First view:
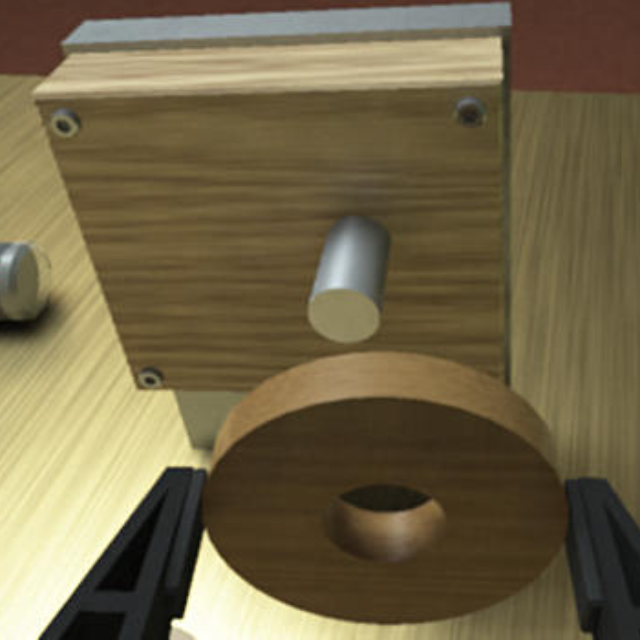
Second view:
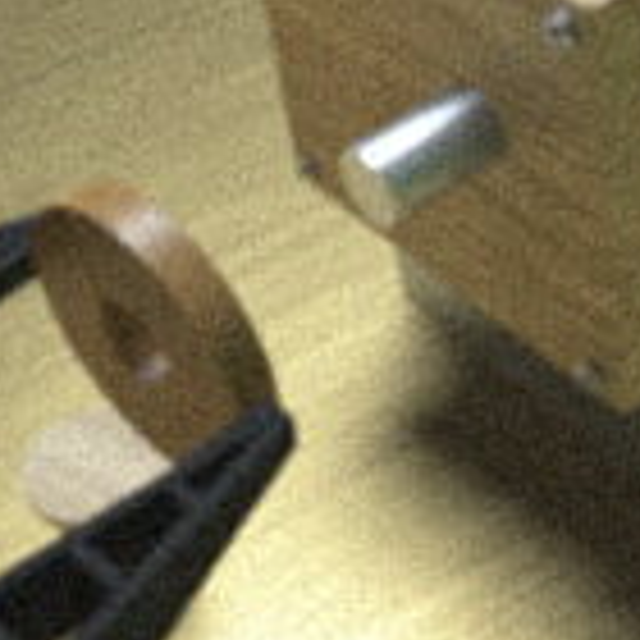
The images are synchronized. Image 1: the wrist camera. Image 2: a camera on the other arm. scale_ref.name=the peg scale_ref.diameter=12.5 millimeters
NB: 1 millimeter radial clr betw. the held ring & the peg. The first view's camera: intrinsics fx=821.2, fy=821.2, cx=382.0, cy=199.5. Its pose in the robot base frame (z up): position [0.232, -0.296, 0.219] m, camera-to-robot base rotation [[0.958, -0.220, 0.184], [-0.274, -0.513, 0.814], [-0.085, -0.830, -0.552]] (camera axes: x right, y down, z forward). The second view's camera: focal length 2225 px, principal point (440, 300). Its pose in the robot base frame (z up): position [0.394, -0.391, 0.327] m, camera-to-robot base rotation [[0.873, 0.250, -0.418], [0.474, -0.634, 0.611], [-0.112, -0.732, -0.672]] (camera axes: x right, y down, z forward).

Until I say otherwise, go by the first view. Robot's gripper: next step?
Tilt the held ring's tail end 4° to the left, pivoting on its leading end. Shift the held ring 9.7 mm to the left and 12.2 mm away from the viewer. Then guide it straight on.
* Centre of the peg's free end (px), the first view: (343, 315)
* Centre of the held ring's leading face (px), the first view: (385, 476)
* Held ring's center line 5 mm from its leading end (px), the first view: (384, 511)
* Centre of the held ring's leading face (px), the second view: (175, 319)
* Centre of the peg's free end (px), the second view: (368, 189)
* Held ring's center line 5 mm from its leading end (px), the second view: (145, 339)
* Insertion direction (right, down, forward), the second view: [0.77, -0.49, 0.41]
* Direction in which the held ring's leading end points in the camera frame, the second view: [0.71, -0.53, 0.46]
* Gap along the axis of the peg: 40.1 mm
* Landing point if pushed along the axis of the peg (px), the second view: (412, 174)
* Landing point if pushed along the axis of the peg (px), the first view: (410, 271)
